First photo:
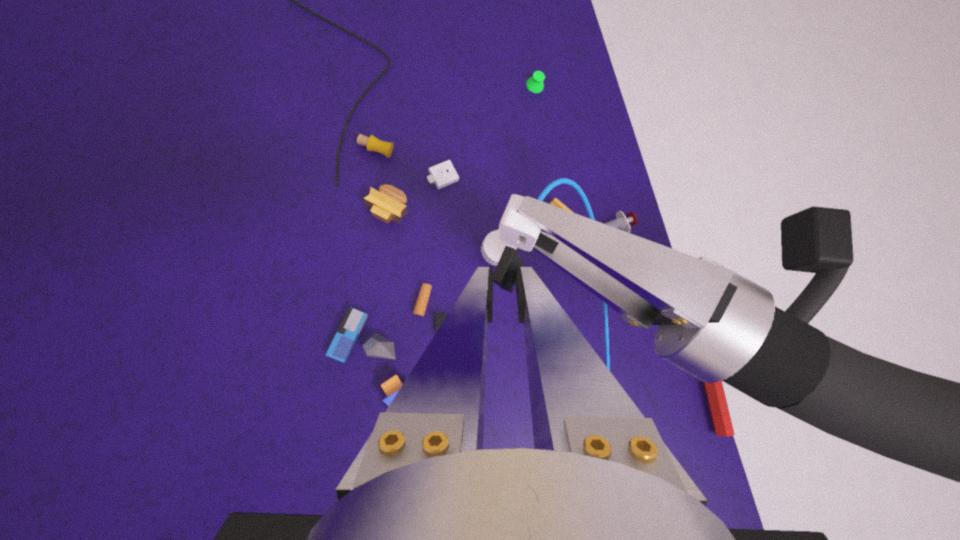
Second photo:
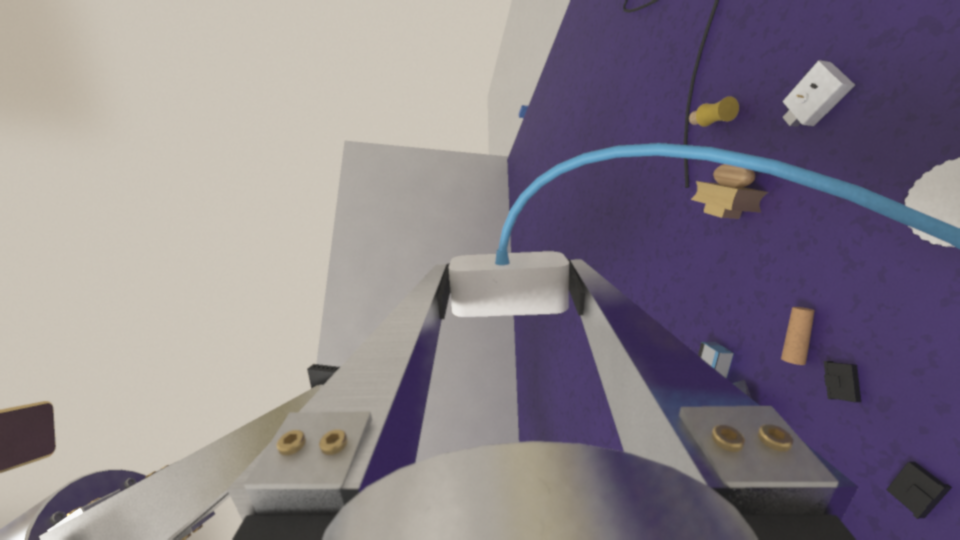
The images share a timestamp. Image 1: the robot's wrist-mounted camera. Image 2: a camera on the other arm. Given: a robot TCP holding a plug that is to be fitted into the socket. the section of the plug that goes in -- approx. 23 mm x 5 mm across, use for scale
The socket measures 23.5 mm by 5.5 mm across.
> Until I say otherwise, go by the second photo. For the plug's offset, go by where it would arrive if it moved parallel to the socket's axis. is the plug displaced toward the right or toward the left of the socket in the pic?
toward the left
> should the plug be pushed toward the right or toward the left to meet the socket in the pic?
toward the right
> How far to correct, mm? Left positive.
-82.1 mm
